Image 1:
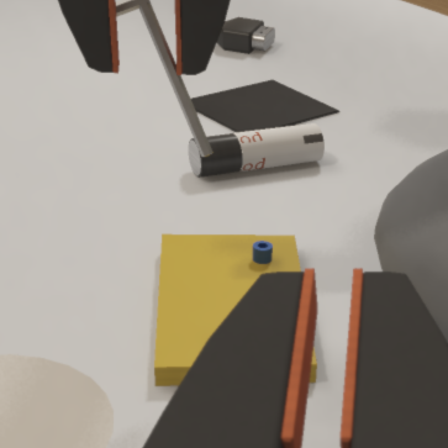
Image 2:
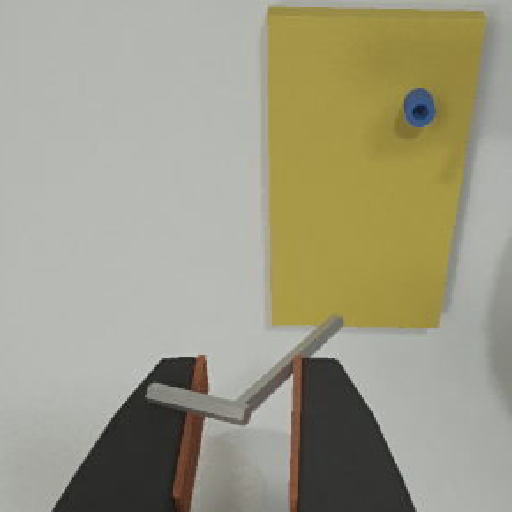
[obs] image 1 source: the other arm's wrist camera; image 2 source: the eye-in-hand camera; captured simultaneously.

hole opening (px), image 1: [262, 245]
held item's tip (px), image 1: [207, 155]
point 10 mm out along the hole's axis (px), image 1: [263, 216]
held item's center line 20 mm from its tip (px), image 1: [176, 81]
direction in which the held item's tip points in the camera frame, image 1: [0.32, 0.86, 0.39]
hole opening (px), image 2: [420, 112]
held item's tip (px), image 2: [336, 321]
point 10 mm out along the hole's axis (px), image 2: [425, 132]
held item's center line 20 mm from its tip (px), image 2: [293, 360]
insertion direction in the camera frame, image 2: [0.02, -0.67, 0.74]
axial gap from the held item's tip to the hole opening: 40 mm
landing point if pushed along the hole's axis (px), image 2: [333, 216]
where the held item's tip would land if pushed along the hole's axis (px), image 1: [209, 284]

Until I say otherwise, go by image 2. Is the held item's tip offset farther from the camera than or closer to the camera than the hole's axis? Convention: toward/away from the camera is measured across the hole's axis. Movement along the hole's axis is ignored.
farther

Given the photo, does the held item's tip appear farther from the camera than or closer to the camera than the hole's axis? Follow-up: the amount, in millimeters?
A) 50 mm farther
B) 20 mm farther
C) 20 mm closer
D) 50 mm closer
B

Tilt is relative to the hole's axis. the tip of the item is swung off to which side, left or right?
right

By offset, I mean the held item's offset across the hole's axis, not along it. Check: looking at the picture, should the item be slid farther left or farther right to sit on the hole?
Farther right

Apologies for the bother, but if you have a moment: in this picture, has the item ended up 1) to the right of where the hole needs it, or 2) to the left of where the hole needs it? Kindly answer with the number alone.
2

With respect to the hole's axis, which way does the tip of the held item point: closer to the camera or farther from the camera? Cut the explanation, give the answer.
farther

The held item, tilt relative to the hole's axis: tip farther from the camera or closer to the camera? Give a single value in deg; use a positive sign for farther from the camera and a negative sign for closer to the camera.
18

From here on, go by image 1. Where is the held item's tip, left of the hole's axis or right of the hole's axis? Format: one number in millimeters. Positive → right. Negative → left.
-16

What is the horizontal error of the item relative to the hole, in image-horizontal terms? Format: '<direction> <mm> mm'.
left 16 mm
